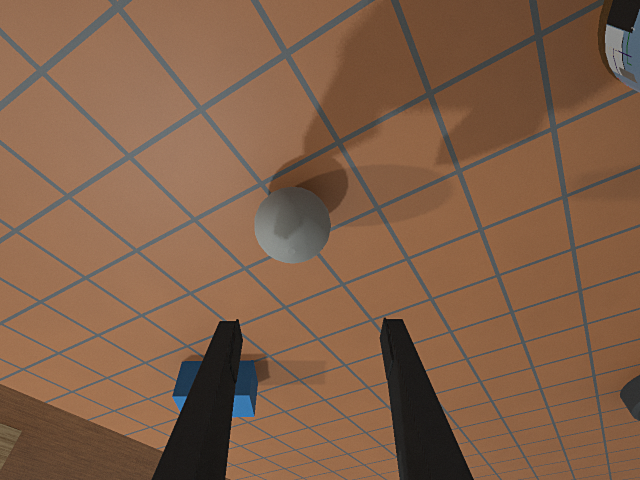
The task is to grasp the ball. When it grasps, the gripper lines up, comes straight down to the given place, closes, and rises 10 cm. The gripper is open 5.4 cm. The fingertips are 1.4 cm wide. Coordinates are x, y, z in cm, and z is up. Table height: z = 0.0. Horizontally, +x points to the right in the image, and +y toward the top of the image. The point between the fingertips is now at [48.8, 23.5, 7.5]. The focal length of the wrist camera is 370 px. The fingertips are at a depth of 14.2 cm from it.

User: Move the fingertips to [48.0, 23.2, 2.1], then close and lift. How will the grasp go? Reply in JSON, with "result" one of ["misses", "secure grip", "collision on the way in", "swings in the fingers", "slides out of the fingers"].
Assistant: {"result": "secure grip"}

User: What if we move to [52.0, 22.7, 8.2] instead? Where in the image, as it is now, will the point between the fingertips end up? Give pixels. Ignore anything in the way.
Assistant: [395, 353]

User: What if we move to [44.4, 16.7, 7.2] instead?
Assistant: [227, 403]
